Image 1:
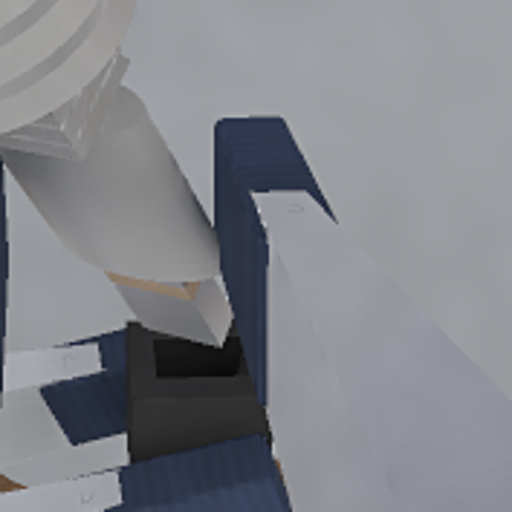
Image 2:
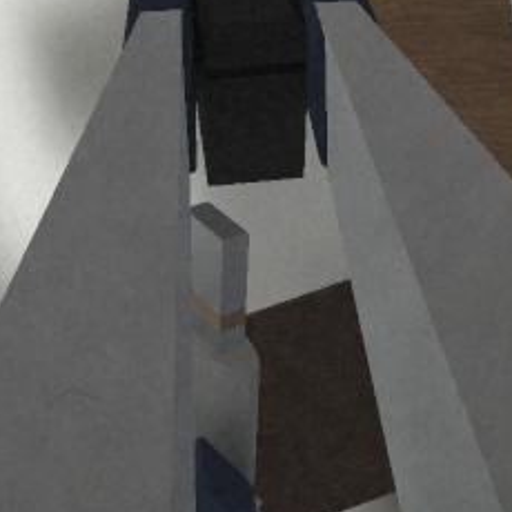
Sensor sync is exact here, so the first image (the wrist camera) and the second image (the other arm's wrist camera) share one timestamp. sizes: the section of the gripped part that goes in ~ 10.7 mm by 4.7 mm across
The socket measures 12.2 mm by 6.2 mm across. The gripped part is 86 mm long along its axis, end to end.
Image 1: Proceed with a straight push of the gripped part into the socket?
Not yet. Swing the gripped part's rear end 19° right and 9° farther from the camera, pivoting on its tip. Turn it 28° counterclockwise, as seen from its rear end. Move the gripped part 1.6 mm right and 5.4 mm farther from the camera. Then push it straight in.
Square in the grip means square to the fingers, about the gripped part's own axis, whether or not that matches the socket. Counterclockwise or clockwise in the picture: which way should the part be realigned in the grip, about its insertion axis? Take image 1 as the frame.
counterclockwise
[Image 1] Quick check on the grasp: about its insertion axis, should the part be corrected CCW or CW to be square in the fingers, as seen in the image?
CCW
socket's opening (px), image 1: [200, 357]
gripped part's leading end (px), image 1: [189, 322]
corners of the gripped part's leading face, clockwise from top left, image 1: [160, 297], [233, 315], [221, 347], [147, 328]
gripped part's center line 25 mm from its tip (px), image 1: [122, 218]
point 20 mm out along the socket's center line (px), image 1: [206, 266]
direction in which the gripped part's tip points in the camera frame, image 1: [0.40, 0.61, 0.68]
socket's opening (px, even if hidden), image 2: [246, 132]
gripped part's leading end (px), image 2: [215, 220]
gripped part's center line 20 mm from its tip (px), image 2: [211, 337]
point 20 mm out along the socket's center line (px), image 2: [246, 224]
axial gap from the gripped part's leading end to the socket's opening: 15.4 mm
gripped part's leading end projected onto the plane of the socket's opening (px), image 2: [213, 148]
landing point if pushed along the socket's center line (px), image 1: [185, 390]
